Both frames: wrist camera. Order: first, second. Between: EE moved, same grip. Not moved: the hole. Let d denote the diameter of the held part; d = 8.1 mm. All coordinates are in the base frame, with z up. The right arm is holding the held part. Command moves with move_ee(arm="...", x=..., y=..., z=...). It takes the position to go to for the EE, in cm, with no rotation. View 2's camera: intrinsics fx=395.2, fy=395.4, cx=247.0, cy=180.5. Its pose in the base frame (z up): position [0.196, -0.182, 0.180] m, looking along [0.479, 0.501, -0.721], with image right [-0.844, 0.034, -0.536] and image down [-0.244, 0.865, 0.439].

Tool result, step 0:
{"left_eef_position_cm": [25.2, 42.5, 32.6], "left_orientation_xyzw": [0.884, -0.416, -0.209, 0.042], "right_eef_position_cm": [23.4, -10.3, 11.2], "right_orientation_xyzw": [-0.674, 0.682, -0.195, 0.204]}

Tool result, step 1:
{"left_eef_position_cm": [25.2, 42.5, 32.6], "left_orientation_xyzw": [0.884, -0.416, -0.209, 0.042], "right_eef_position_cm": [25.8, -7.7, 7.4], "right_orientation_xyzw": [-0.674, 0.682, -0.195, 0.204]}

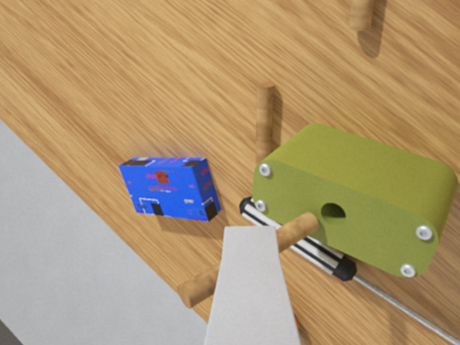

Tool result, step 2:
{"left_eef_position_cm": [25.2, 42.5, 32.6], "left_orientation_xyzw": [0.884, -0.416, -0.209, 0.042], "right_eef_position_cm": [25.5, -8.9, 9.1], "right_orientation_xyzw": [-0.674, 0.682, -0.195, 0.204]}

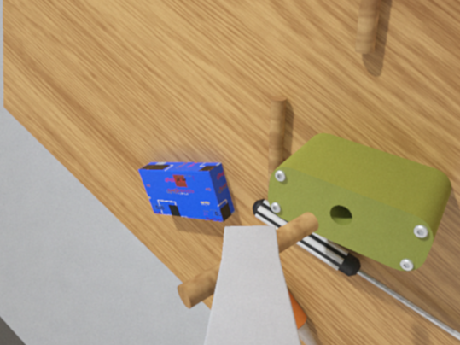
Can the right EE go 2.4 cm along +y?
move_ee(arm="right", x=25.5, y=-6.5, z=9.1)
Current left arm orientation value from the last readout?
[0.884, -0.416, -0.209, 0.042]
